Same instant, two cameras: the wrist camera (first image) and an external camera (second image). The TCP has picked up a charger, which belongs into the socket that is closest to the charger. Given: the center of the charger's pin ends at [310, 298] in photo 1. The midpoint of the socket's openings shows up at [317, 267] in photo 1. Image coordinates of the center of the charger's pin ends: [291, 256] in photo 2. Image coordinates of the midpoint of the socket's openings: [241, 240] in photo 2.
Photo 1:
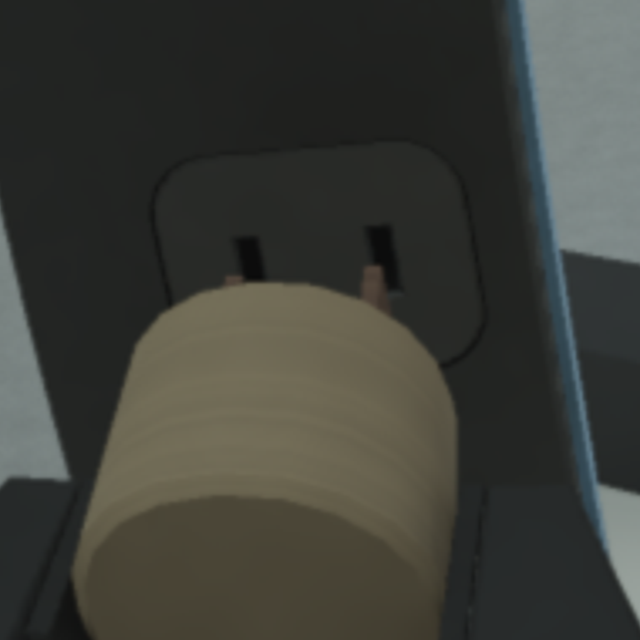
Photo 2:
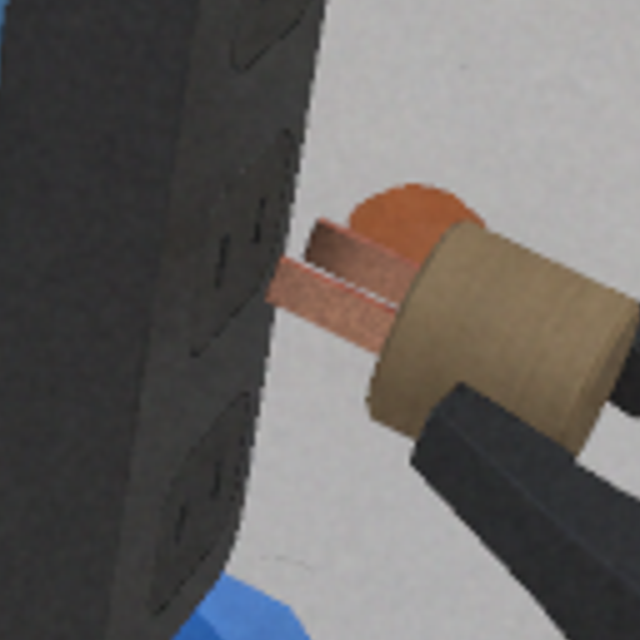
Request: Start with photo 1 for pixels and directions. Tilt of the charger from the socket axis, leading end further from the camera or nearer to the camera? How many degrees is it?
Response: Nearer, 8.7 deg
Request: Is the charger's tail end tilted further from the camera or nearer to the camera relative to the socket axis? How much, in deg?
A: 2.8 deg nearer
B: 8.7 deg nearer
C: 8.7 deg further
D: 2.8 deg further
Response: C
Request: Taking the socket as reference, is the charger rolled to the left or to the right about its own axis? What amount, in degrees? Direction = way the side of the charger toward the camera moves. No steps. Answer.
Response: 0.0 deg
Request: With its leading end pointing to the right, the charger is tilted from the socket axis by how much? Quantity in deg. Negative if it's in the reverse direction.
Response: -2.2
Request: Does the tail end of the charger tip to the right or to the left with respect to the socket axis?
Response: Right
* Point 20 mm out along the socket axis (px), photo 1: [296, 363]
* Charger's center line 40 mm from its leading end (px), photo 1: [266, 605]
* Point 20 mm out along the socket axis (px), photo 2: [388, 286]
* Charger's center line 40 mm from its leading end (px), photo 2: [576, 395]
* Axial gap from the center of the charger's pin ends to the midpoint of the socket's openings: 6.9 mm
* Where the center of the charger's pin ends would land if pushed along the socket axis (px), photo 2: [241, 241]
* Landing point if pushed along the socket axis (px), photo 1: [317, 267]
